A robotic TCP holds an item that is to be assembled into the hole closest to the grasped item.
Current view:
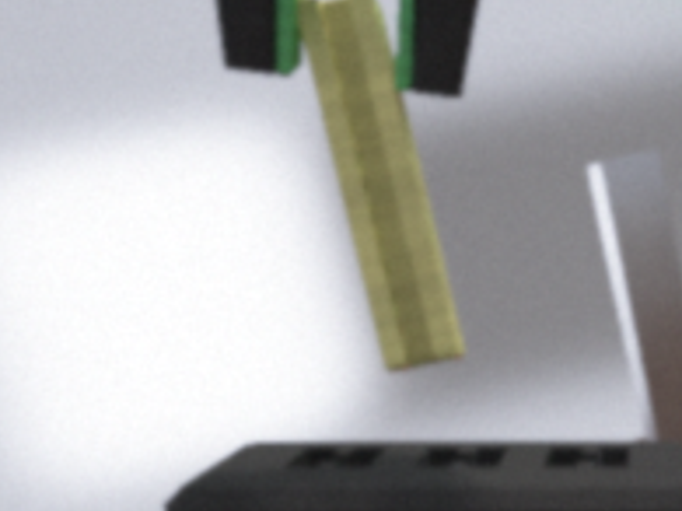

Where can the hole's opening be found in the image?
[462, 456]
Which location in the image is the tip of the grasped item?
[427, 364]
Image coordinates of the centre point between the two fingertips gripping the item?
[348, 77]
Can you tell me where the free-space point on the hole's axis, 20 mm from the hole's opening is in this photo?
[456, 326]
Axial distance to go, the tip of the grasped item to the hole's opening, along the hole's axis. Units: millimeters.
14.0 mm
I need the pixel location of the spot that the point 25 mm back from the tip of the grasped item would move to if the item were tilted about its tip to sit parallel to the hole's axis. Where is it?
[418, 195]
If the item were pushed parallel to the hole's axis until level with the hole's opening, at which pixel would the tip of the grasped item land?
[431, 454]
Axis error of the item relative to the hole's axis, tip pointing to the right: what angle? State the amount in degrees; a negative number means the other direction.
11
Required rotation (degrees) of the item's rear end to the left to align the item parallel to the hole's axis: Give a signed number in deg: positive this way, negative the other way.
-11
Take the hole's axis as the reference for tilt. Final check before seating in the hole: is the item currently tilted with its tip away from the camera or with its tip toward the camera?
It is tilted with its tip 11° toward the camera.
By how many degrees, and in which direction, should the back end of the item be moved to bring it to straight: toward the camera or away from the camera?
11°, toward the camera
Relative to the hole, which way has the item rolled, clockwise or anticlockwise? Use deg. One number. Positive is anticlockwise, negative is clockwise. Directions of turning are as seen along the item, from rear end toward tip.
5
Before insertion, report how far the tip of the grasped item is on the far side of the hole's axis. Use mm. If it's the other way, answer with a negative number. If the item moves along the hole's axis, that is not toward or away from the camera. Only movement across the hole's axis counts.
2.6
